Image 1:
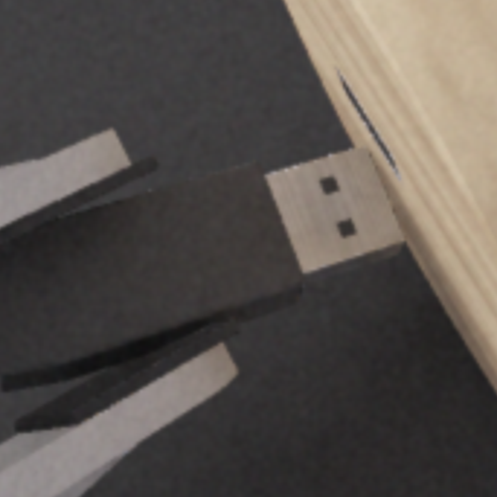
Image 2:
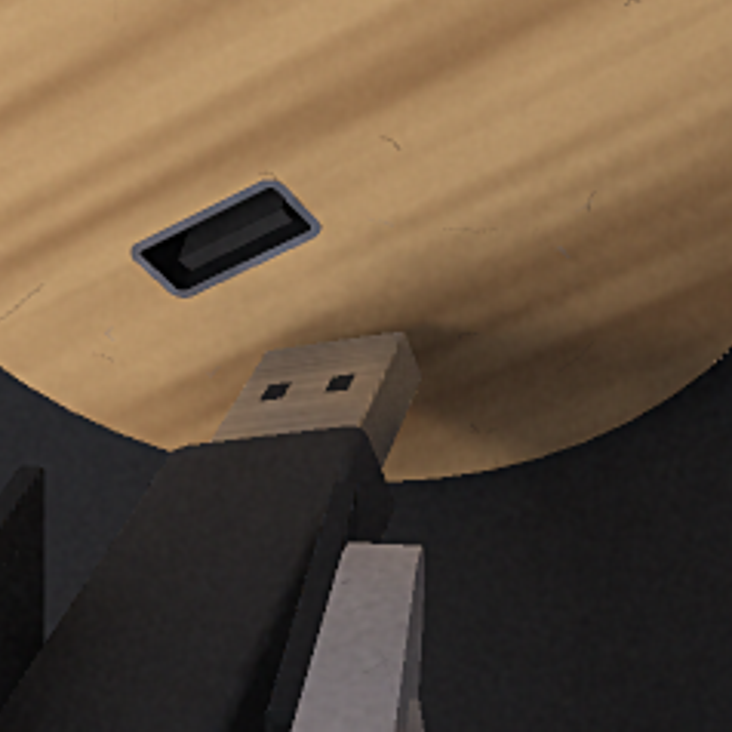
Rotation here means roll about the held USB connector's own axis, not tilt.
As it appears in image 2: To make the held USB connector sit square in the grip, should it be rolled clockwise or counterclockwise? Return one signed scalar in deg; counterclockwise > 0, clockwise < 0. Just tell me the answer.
-20
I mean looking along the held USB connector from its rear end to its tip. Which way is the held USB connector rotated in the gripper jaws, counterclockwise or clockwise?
counterclockwise
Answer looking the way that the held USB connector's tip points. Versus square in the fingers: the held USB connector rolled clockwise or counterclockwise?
counterclockwise
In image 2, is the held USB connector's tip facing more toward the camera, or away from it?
away
